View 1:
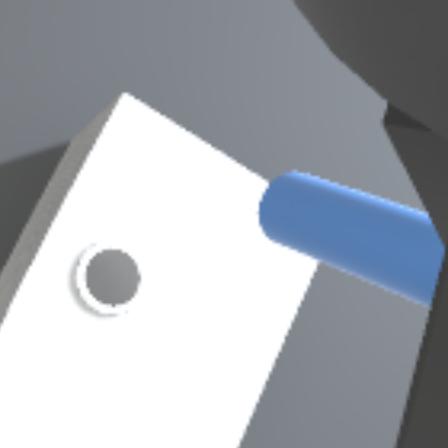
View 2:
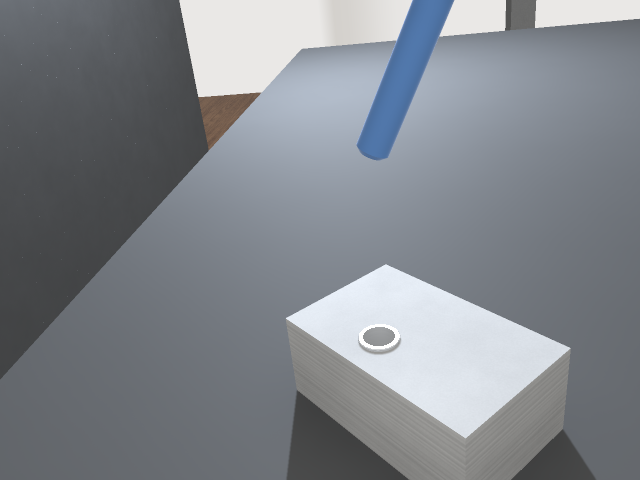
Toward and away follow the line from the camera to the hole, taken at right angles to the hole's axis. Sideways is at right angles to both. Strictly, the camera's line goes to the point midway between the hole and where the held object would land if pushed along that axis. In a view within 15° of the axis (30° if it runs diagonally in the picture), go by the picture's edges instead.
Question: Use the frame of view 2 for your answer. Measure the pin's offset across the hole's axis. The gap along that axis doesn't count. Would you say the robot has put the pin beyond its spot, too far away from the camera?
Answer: Yes

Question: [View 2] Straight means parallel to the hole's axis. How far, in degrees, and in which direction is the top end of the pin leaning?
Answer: 25° to the right

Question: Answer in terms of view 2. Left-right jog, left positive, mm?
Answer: 2.2 mm

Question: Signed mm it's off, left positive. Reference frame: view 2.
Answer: -2.2 mm
